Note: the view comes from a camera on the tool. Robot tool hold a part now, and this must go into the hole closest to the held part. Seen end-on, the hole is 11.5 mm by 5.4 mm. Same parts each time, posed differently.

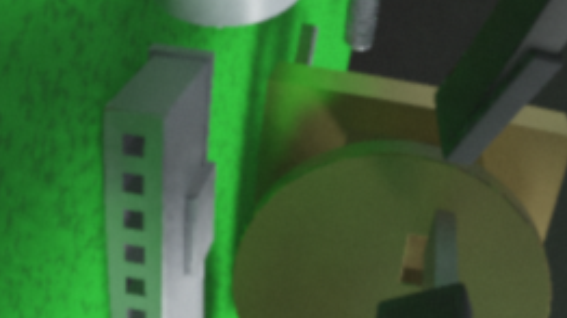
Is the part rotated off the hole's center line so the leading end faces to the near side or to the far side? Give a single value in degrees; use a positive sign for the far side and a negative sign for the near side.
0

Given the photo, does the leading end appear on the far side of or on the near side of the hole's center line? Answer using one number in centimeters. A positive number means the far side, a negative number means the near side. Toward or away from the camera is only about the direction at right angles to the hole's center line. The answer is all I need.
-0.9

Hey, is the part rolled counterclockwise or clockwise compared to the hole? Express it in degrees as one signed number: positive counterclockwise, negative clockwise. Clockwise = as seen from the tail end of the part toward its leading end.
-3

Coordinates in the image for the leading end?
[439, 232]

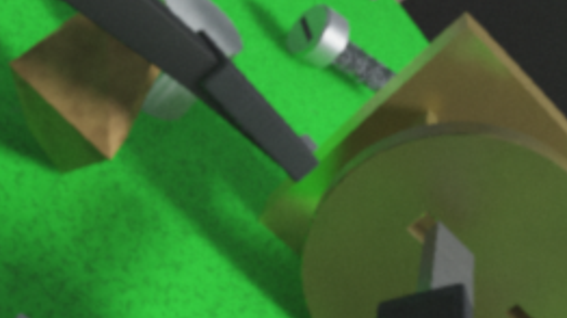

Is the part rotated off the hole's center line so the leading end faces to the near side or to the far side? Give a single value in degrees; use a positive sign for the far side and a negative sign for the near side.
2

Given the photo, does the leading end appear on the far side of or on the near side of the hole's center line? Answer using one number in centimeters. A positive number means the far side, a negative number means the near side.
-0.3

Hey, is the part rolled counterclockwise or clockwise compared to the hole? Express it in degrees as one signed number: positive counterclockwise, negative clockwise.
0

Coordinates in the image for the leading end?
[449, 244]

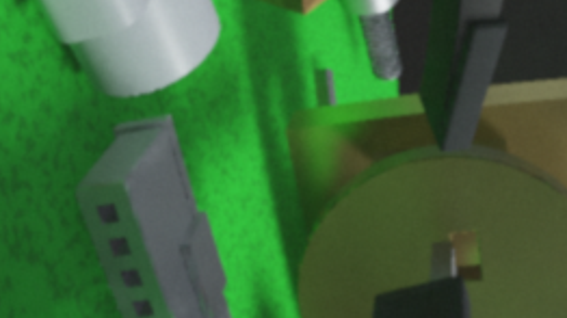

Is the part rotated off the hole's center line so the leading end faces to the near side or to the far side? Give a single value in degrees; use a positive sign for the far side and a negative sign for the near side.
7

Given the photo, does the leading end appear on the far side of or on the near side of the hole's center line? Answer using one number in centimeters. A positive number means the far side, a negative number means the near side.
-0.2

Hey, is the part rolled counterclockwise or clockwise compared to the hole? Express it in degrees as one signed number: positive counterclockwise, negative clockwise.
0

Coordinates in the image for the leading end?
[444, 265]
